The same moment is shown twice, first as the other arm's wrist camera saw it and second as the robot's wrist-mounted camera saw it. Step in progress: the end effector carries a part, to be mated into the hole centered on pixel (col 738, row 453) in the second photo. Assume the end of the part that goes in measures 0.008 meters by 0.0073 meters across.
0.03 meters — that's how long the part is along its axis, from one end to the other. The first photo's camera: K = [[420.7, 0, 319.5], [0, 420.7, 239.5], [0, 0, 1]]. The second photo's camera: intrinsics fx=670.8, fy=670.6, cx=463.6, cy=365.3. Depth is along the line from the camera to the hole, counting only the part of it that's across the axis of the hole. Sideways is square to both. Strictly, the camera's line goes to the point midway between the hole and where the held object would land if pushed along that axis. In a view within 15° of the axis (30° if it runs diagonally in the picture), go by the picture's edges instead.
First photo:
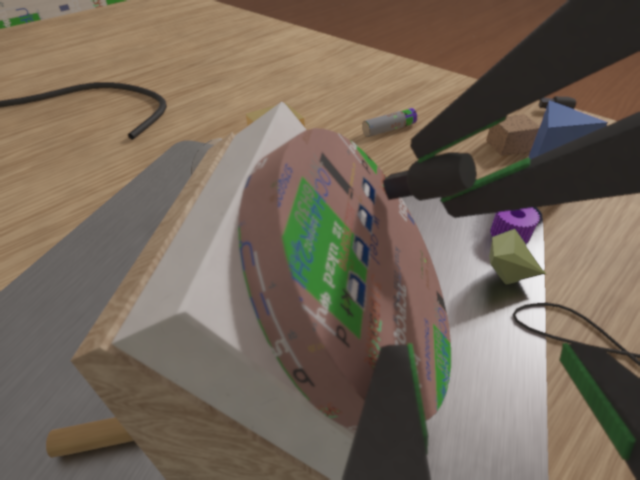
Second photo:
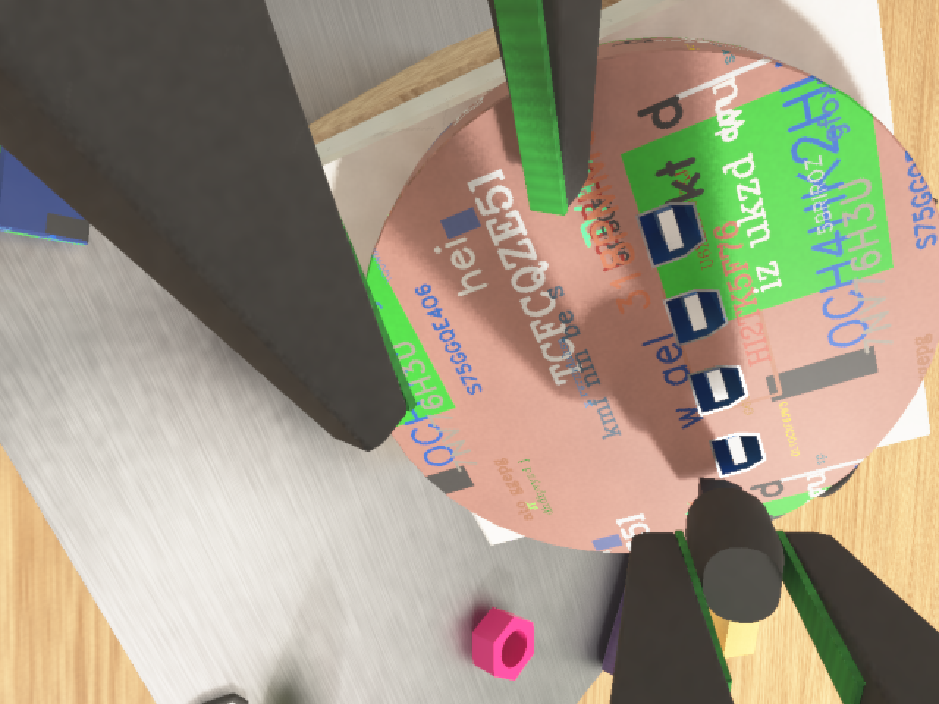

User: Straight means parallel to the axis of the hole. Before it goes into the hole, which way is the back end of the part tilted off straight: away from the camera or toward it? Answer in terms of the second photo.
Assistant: The back end is tilted 20.8° toward the camera.
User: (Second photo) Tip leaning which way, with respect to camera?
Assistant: Away from the camera.
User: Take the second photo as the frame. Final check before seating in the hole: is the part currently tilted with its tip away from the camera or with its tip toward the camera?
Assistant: It is tilted with its tip 20.8° away from the camera.
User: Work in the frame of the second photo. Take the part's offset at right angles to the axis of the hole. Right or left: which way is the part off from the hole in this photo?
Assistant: It's off to the left.
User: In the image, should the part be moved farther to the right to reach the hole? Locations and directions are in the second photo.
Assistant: Yes
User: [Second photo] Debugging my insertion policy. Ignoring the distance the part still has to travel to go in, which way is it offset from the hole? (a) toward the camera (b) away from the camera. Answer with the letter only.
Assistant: b
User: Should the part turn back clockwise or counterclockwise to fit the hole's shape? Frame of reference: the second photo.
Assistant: counterclockwise
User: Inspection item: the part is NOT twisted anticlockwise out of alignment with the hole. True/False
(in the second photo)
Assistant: True
